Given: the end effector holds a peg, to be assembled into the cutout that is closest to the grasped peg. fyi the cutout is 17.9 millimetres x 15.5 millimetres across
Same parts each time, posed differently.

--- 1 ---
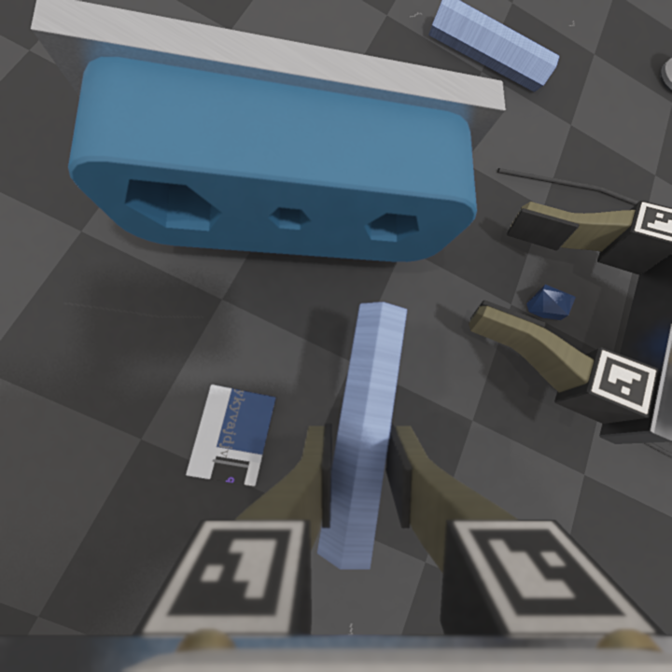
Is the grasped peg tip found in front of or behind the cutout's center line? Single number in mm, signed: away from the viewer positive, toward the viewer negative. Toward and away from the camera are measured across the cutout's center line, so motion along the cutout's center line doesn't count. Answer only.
0.8

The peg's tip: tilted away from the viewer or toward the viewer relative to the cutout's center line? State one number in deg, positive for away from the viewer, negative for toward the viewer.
3

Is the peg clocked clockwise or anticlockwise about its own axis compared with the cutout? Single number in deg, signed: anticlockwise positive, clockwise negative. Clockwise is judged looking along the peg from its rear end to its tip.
-10

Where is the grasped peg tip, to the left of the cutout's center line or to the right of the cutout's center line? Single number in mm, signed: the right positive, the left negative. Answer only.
-3.3
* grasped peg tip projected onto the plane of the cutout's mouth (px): (381,231)

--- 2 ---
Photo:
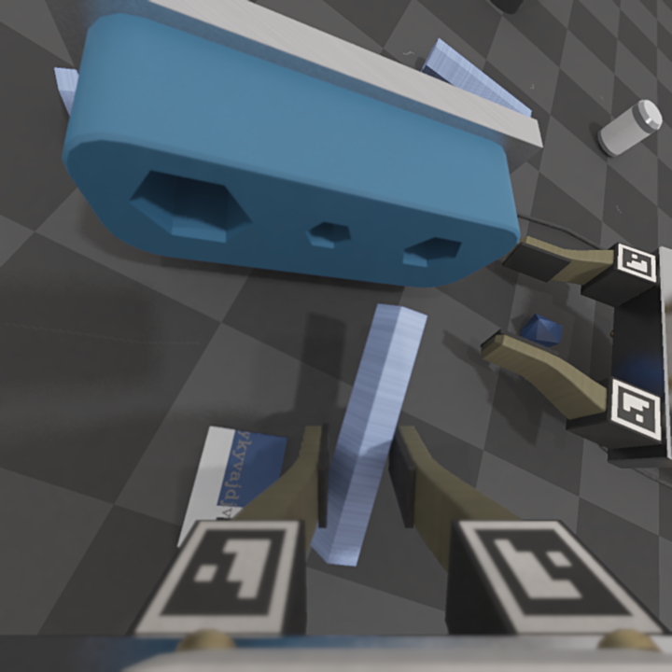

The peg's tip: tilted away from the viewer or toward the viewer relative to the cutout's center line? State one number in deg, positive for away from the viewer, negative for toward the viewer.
-4

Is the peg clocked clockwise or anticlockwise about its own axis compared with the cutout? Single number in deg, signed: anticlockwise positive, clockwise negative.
3

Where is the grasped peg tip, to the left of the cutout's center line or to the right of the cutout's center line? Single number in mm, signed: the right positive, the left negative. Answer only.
-9.3
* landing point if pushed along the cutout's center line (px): (397,255)

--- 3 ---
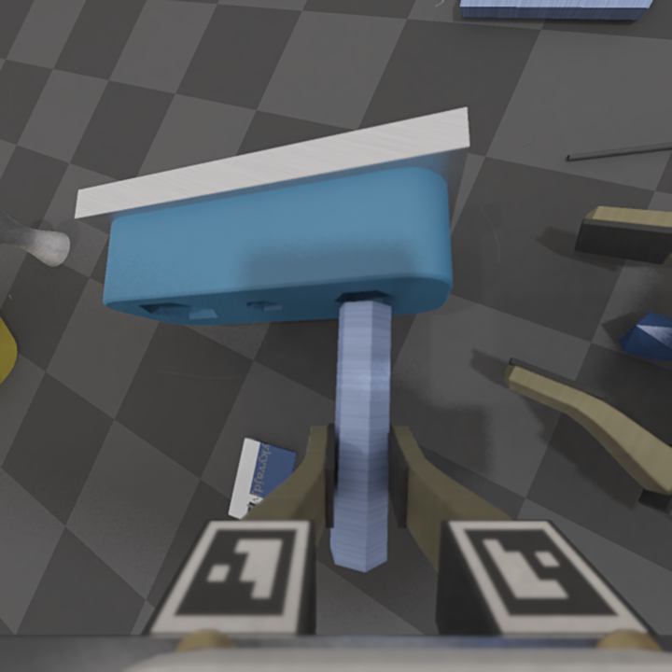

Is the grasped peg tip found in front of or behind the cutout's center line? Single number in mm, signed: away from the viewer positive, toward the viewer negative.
2.3

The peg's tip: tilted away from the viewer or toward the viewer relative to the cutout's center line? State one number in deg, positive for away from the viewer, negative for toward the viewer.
0

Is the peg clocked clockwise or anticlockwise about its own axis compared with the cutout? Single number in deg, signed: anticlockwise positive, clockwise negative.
5

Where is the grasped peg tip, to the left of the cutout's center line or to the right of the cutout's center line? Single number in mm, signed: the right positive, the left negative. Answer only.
0.0
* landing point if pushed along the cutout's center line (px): (364,301)
